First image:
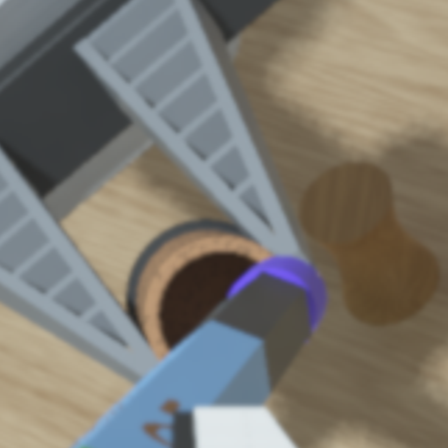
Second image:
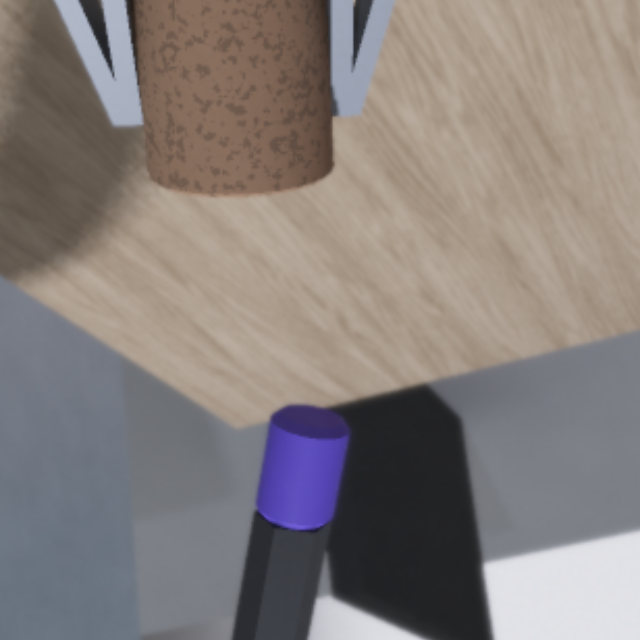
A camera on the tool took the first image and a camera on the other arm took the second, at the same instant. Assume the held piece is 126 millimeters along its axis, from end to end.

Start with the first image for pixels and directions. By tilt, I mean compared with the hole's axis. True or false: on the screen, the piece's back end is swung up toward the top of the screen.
False

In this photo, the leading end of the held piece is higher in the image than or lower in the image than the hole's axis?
Higher

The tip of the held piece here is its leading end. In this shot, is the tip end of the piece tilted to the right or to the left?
It's tilted to the right.
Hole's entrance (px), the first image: (222, 315)
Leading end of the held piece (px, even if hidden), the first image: (284, 297)
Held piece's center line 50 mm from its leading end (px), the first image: (210, 384)
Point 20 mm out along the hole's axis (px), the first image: (236, 328)
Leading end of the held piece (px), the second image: (311, 415)
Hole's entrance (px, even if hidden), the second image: (242, 172)
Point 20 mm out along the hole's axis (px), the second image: (255, 350)
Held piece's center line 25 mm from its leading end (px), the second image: (275, 610)
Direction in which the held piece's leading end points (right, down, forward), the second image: [0.20, -0.92, -0.34]
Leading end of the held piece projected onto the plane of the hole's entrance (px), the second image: (298, 170)
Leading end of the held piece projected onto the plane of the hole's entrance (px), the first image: (258, 283)
